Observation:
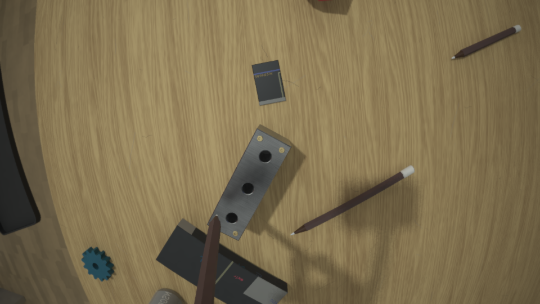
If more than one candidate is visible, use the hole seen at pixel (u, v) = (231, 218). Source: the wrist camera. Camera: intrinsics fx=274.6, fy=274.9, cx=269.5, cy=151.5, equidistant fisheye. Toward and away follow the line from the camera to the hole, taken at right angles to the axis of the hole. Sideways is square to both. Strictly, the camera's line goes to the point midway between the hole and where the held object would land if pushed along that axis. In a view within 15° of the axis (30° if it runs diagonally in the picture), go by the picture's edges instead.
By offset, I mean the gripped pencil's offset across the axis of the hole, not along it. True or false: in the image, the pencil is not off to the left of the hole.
False
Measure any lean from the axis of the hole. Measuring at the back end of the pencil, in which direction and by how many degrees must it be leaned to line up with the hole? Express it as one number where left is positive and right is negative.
+7°
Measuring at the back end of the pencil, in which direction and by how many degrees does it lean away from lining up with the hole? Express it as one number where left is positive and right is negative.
-7°
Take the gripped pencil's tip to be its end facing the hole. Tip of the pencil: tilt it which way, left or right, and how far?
7° to the right
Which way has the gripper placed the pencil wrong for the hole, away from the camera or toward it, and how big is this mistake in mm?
Toward the camera, 3.8 mm.
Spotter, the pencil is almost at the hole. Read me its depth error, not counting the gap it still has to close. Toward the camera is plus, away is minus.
+3.8 mm
